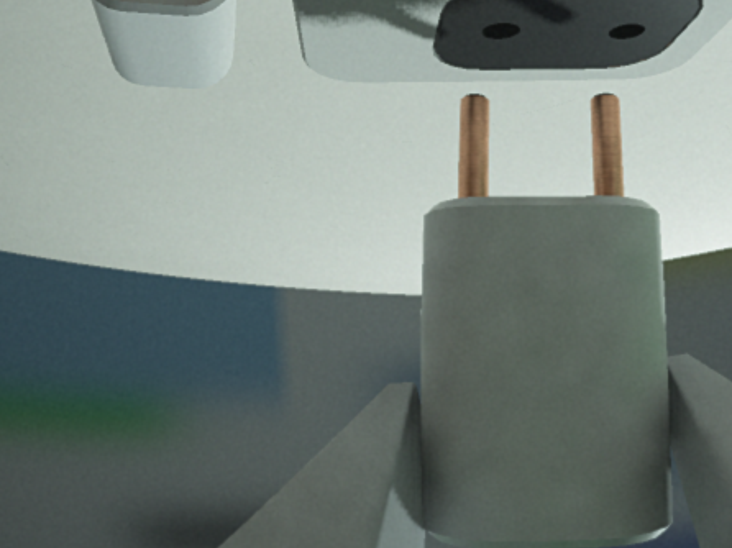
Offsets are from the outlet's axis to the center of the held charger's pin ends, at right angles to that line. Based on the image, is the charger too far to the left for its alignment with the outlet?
Yes

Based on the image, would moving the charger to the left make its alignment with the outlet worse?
Yes

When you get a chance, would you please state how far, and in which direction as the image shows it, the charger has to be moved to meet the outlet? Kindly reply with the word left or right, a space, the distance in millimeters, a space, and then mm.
right 4.7 mm

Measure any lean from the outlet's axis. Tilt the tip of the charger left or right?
Left

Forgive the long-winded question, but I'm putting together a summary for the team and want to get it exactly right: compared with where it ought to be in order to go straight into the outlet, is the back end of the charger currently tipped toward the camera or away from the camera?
Toward

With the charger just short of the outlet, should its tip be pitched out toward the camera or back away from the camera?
Out toward the camera

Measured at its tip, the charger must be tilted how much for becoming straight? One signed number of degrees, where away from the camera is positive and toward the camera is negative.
-2°

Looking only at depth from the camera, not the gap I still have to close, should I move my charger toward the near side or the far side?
Toward the near side.

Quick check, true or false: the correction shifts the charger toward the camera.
True

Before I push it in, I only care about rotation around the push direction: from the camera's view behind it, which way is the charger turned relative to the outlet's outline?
Counterclockwise
